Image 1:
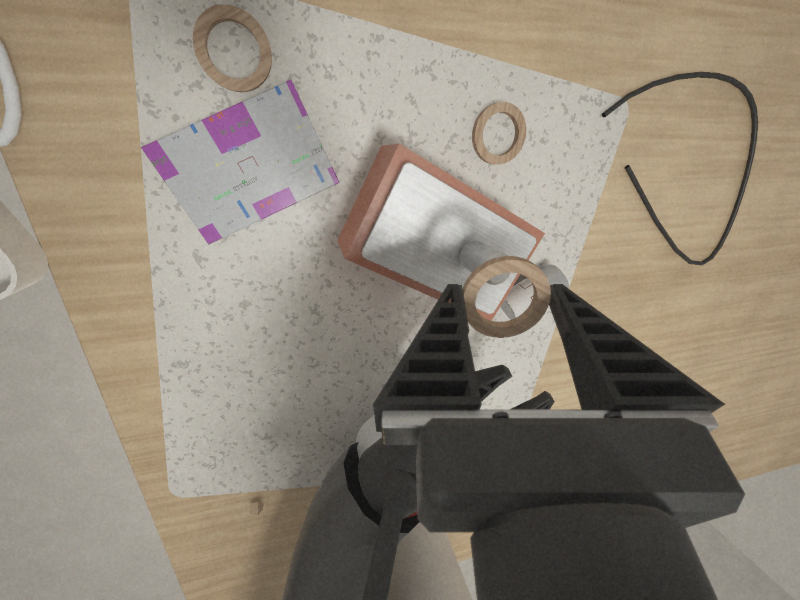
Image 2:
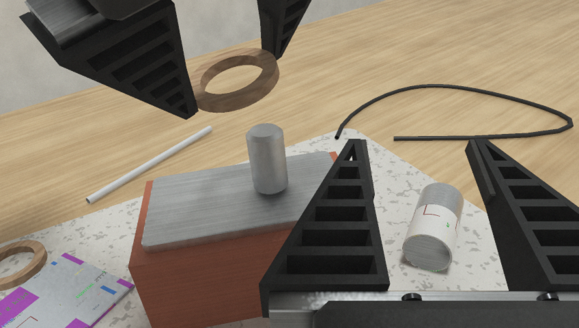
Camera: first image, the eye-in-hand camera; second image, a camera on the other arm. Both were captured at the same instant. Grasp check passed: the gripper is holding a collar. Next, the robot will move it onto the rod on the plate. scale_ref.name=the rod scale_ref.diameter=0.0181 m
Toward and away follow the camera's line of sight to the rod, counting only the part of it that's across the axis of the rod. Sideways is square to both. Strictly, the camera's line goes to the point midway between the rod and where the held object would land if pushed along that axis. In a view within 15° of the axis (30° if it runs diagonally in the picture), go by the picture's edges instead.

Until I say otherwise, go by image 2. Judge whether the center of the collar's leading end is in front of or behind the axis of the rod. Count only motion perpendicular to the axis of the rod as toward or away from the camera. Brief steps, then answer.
Image 2: leading end at [235, 83], rod at [263, 129]
Image 1: leading end at [503, 296], rod at [498, 270]
Let g be the gap along the axis, d the offset away from image 2's camera, and s the offset to the right in image 2
s ≈ -9.7 mm
In image 2 it looks 20.8 mm out along the axis: 0.89 g + 0.45 d + 0.01 s = 20.8
In image 1 it looks 9.0 mm across the axis (down is positive): -1.0 d - 0.01 s = 9.0
Solving: g = 28.0 mm, d = -8.9 mm
Answer: in front
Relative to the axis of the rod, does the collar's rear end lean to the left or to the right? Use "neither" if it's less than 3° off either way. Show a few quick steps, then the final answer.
Leading end at [235, 83]
10 mm back along its center line: [227, 63]
If it were straight, that would be at [231, 60]
The difference has a component of 4.3 px to the left
At about 2.46 px/mm, that's 4.3 / 2.46 = 1.7 mm
Its rear end leans asin(1.7 / 10) = 10° that way, so its leading end points to the right
Answer: left
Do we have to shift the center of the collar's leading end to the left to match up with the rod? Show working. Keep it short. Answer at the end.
Leading end at [235, 83], rod at [263, 129]
Gap along the axis ≈ 28.1 mm
Pushed straight on, it lands at [244, 141]
Its miss has a component of 20.9 px to the left
Scale that way ≈ 2.15 px/mm
Offset = 20.9 / 2.15 = 9.7 mm
Answer: no
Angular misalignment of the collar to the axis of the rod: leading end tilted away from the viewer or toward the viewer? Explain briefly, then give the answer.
Leading end at [235, 83]
10 mm back along its center line: [227, 63]
If it were straight, that would be at [231, 60]
The difference has a component of 1.5 px toward the viewer
At about 0.77 px/mm, that's 1.5 / 0.77 = 1.9 mm
Its rear end leans asin(1.9 / 10) = 11° that way, so its leading end points away from the viewer
Answer: away
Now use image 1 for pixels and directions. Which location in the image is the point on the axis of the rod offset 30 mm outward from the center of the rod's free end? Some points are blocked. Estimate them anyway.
[531, 288]
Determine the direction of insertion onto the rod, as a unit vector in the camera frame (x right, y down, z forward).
[-0.25, -0.37, 0.89]
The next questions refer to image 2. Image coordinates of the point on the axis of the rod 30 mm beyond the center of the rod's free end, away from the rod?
[255, 69]
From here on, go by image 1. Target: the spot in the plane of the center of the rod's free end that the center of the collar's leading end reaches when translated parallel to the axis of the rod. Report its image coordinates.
[476, 277]
